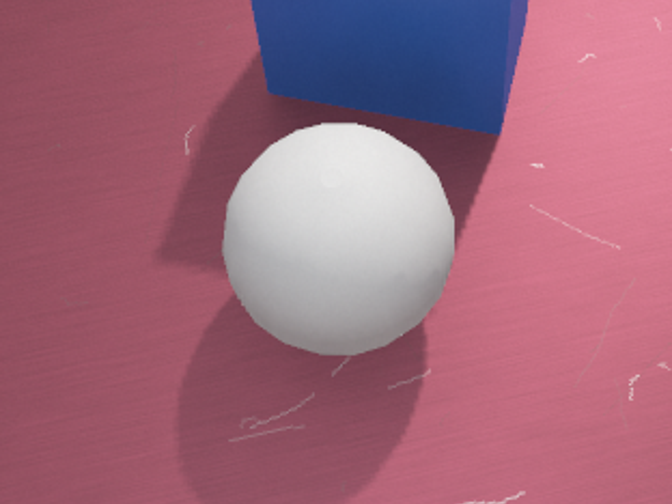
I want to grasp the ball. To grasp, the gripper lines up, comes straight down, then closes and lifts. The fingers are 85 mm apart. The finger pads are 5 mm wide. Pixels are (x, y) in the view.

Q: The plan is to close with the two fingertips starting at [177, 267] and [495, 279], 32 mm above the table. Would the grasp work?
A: Yes.
